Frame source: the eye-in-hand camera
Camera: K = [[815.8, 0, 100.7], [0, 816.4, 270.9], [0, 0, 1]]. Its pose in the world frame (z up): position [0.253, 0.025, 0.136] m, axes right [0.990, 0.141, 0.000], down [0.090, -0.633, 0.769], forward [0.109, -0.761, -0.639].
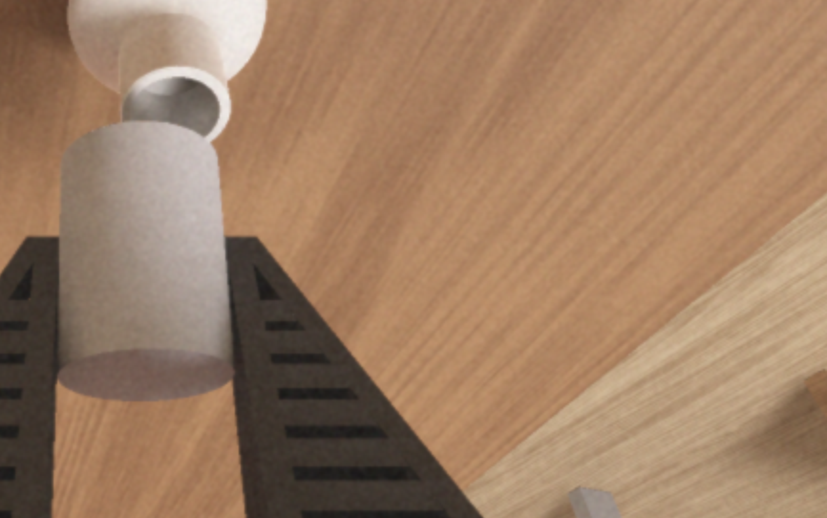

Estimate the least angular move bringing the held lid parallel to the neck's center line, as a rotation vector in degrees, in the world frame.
[-15, -3, 0]

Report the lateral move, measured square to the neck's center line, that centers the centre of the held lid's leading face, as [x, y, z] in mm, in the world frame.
[4.7, 4.7, 0.0]

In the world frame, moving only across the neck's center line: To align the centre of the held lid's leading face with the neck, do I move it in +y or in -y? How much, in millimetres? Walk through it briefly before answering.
Move right ≈ 5.7 mm, along [0.97, 0.24, 0.00]
Move away from the camera ≈ -3.4 mm, along [0.24, -0.97, 0.00]
y: 5.7 × 0.24 + -3.4 × -0.97 = 4.7 mm
Answer: 4.7 mm +y

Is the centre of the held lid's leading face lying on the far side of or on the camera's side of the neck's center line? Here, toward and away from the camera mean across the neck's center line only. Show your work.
Leading end at (138, 165), neck at (174, 113)
Gap along the axis ≈ 6.6 mm
Pushed straight on, it lands at (137, 134)
Its miss has a component of 18.0 px away from the camera
Scale that way ≈ 5.24 px/mm
Offset = 18.0 / 5.24 = 3.4 mm
Answer: far side

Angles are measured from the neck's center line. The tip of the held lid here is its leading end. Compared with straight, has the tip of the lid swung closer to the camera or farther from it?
closer

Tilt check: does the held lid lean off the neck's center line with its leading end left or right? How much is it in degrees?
1° right

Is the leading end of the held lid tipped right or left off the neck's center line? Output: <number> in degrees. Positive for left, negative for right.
-1

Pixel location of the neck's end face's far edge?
(176, 154)

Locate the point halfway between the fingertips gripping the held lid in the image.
(141, 247)

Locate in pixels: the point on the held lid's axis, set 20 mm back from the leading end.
(142, 292)

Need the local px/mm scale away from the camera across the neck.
5.4

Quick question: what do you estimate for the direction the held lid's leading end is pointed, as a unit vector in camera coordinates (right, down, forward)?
[-0.01, -0.91, 0.42]
